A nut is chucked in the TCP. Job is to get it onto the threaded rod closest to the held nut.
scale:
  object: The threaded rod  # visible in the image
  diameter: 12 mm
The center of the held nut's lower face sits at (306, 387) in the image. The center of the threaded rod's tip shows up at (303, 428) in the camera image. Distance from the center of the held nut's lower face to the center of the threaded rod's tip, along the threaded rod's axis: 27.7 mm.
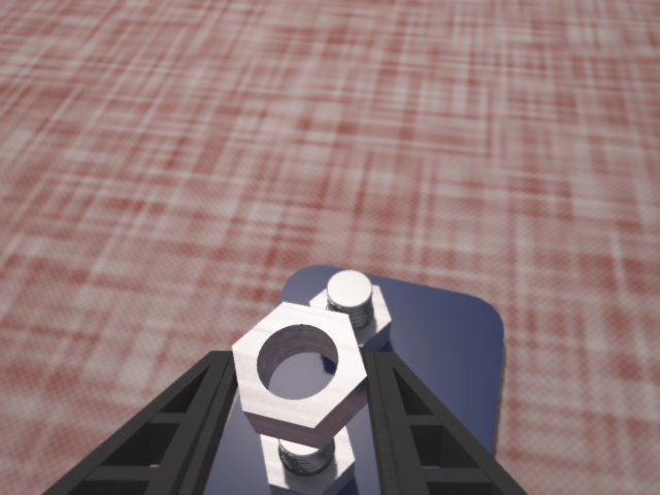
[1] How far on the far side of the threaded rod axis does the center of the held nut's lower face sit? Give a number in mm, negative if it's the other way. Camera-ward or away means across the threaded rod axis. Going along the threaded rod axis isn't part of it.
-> -4.4

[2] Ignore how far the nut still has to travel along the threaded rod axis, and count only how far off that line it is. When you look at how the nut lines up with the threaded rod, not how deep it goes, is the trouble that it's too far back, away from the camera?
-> No

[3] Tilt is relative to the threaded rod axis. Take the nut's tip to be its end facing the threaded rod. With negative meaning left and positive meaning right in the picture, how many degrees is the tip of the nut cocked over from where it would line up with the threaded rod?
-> 4.1°

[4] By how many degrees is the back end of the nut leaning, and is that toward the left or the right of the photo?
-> 4.1°, toward the left.

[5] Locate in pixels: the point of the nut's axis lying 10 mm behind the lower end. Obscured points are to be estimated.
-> (297, 361)

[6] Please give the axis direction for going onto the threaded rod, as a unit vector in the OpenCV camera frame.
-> [0.03, 0.64, 0.77]

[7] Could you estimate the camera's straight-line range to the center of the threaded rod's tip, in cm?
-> 12.9 cm

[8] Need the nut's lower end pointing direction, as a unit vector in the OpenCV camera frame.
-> [0.09, 0.60, 0.80]

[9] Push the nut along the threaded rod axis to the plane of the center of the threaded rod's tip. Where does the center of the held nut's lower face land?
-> (315, 447)
